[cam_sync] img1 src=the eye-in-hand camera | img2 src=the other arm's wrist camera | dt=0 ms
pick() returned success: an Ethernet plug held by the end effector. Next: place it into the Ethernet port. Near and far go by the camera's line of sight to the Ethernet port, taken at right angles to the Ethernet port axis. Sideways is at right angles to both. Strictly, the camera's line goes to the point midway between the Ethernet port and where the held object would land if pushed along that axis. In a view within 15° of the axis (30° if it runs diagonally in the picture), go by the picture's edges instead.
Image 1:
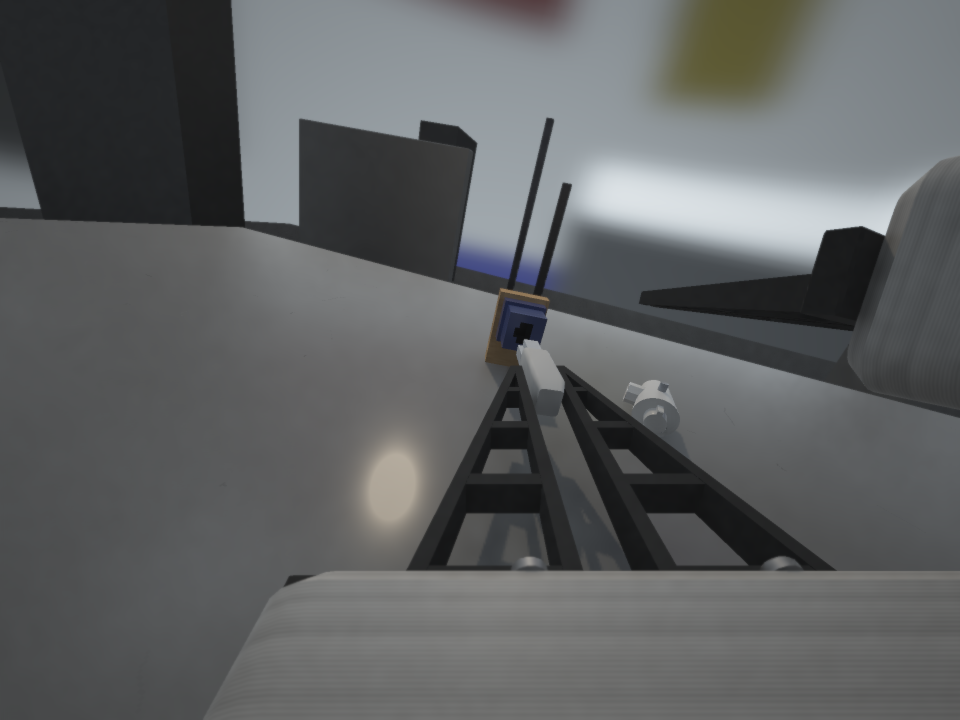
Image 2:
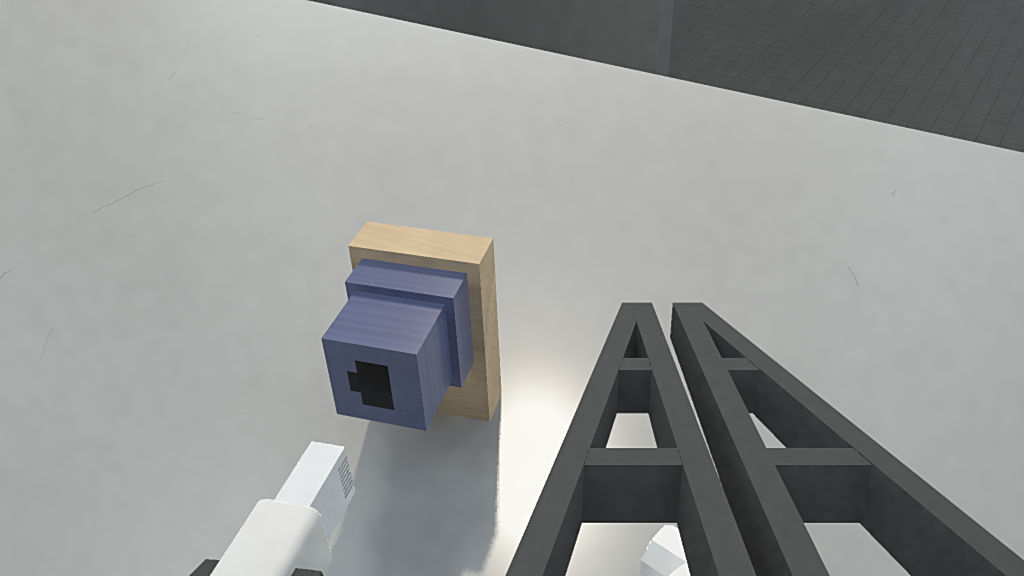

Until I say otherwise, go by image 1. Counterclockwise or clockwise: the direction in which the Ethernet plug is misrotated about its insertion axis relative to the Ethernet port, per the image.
counterclockwise
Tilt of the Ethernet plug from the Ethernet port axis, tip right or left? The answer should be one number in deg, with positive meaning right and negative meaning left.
-0.8
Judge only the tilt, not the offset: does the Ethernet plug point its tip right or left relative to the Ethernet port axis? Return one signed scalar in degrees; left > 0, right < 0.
0.8
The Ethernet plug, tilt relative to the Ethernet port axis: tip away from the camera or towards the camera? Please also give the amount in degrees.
away, 0.6 degrees
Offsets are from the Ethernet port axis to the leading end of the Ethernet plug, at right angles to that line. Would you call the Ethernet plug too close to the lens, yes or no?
No
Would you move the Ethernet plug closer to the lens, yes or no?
Yes
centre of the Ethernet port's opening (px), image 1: x=524, y=333
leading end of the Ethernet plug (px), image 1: x=528, y=351
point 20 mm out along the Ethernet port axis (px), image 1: x=529, y=347
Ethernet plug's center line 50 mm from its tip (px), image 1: x=548, y=401
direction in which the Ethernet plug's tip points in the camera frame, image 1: [-0.01, -0.38, 0.93]
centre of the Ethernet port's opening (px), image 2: x=374, y=385
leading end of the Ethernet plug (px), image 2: x=334, y=465
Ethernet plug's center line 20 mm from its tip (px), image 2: x=283, y=552
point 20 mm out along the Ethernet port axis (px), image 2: x=331, y=458
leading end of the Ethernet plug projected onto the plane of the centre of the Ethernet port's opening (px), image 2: x=376, y=394
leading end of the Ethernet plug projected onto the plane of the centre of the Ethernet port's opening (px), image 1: x=523, y=337
